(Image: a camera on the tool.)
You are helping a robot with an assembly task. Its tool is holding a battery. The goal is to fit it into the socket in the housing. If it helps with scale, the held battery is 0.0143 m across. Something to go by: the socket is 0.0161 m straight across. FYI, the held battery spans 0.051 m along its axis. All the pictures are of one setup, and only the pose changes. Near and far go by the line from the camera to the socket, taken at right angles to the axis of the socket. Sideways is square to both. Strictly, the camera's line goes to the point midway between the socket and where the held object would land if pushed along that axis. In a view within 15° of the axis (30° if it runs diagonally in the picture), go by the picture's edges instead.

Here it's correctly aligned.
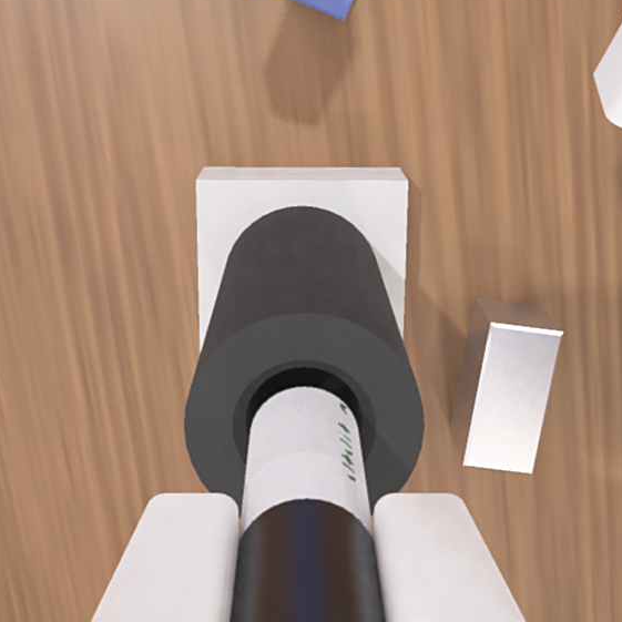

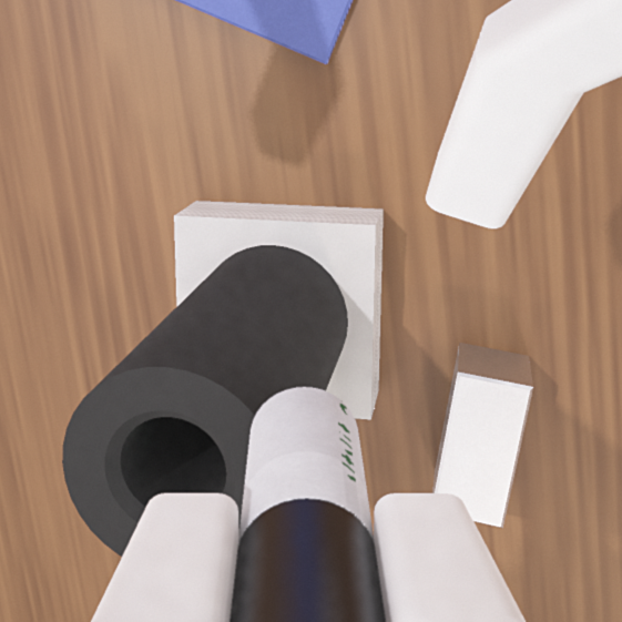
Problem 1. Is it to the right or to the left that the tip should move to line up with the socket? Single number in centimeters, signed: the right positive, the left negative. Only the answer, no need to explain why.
-1.4
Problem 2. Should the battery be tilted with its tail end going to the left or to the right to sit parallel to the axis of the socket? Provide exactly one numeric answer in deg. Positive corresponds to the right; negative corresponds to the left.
-10
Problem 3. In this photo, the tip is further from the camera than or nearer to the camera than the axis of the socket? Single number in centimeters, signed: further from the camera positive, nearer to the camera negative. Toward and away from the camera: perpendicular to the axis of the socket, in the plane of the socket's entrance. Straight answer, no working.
-1.8
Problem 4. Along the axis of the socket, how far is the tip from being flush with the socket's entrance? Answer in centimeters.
0.3 cm

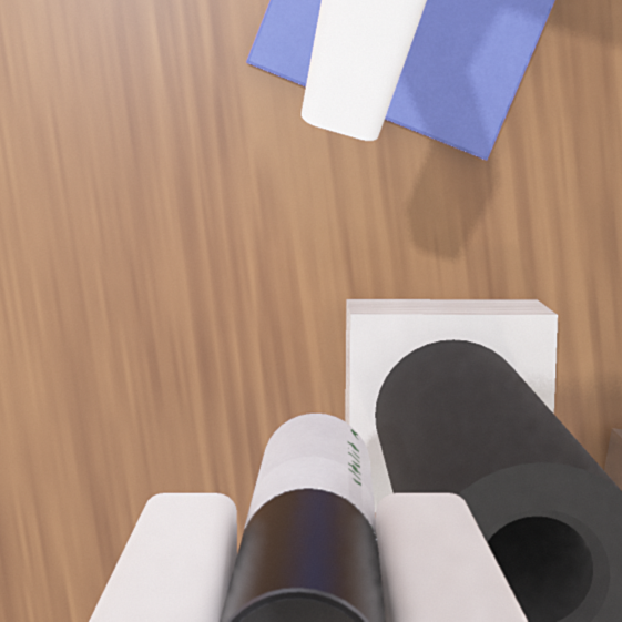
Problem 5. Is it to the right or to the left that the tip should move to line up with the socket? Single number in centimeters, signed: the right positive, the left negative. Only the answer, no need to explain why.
+2.4
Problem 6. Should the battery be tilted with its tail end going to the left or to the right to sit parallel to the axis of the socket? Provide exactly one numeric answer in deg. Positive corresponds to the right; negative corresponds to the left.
+2
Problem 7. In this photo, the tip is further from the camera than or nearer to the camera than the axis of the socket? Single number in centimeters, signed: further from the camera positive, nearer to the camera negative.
-2.5
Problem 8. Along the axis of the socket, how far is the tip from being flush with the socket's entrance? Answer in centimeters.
0.1 cm

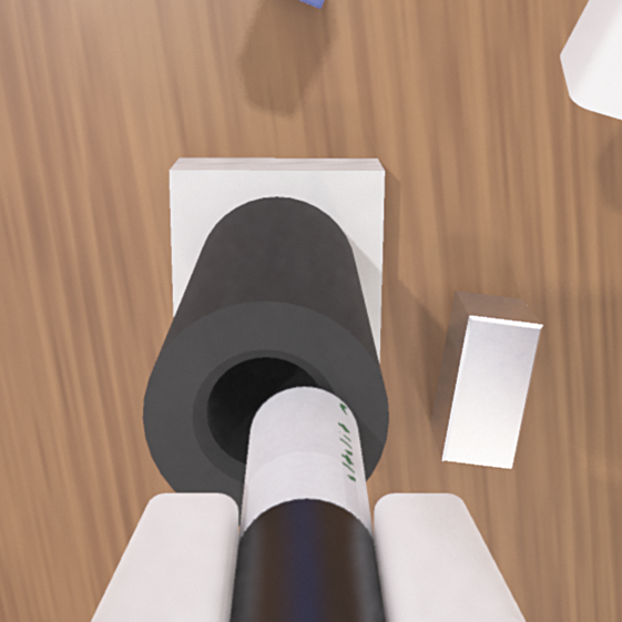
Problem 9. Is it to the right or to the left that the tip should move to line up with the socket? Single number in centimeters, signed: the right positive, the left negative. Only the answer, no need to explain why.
-0.5
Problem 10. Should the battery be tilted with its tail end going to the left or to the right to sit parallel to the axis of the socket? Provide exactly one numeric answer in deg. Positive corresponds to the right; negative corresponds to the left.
0
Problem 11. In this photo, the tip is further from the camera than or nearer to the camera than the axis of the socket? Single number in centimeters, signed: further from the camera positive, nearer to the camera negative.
+0.2
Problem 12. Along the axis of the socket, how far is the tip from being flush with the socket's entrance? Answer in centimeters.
0.0 cm

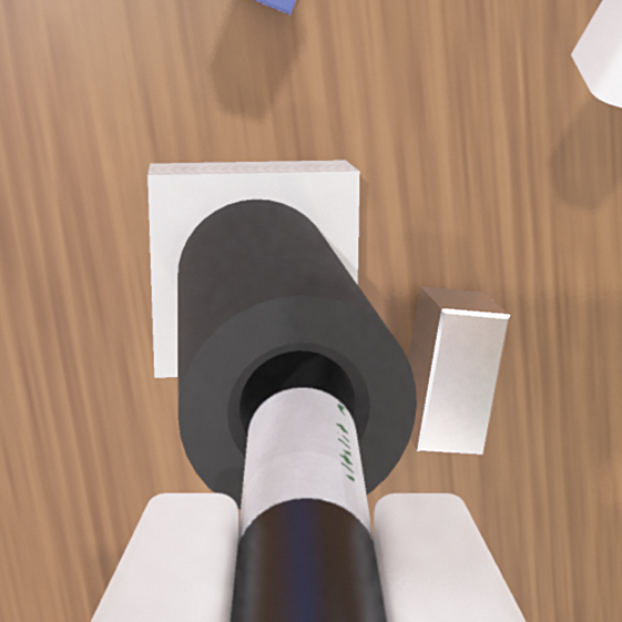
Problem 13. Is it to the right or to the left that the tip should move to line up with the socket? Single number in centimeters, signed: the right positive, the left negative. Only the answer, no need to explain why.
+0.1
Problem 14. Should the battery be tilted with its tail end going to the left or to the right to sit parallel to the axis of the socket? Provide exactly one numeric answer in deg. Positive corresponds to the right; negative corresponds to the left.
+7
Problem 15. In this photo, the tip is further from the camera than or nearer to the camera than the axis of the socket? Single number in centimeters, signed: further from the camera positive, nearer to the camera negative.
+0.2
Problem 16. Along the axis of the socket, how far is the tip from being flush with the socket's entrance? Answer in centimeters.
0.3 cm

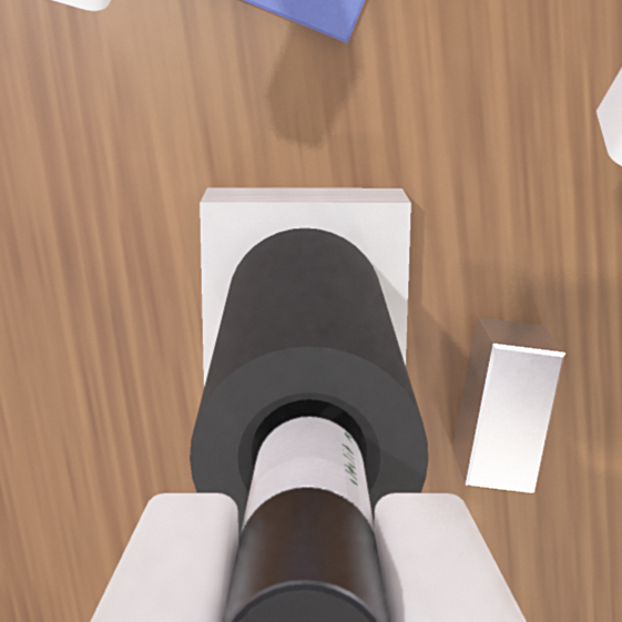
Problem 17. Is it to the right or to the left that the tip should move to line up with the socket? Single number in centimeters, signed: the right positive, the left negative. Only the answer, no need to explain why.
0.0
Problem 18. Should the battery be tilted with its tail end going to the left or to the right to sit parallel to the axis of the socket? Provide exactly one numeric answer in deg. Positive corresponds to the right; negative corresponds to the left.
+1
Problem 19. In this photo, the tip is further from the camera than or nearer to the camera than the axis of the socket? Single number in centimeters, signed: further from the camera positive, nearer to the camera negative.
0.0
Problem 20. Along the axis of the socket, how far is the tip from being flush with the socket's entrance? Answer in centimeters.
0.3 cm

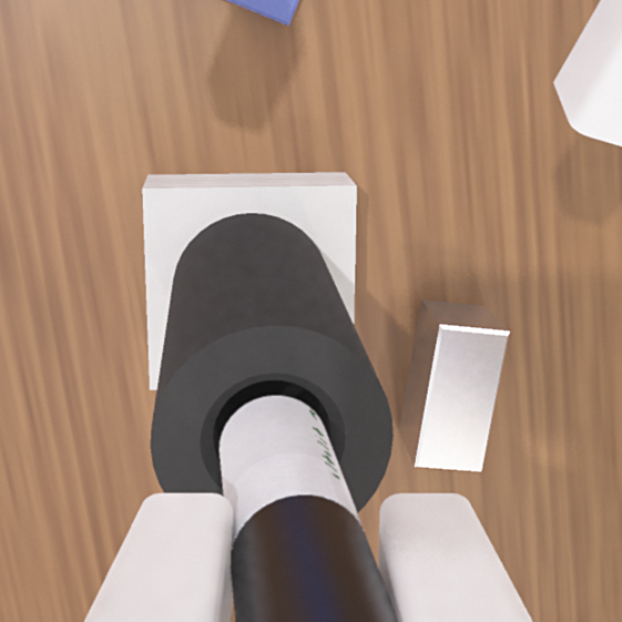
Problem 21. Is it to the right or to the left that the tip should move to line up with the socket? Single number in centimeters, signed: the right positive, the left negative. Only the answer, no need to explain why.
0.0
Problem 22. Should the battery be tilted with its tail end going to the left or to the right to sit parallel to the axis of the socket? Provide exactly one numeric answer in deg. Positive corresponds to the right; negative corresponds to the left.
-2
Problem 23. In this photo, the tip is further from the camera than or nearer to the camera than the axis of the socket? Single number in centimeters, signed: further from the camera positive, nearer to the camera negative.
0.0
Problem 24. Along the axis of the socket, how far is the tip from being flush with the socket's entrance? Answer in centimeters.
0.1 cm

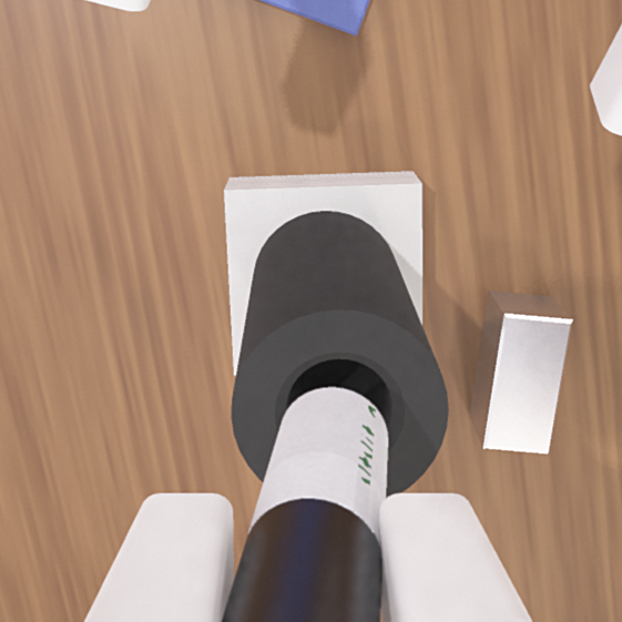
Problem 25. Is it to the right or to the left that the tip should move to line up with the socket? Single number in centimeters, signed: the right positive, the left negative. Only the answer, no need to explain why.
+0.1
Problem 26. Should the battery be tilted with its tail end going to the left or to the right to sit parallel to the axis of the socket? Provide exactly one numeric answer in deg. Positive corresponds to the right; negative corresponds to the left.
+7
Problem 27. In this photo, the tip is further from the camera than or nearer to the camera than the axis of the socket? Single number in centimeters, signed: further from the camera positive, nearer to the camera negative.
-0.4
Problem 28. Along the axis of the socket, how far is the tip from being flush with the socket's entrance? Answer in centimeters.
1.5 cm
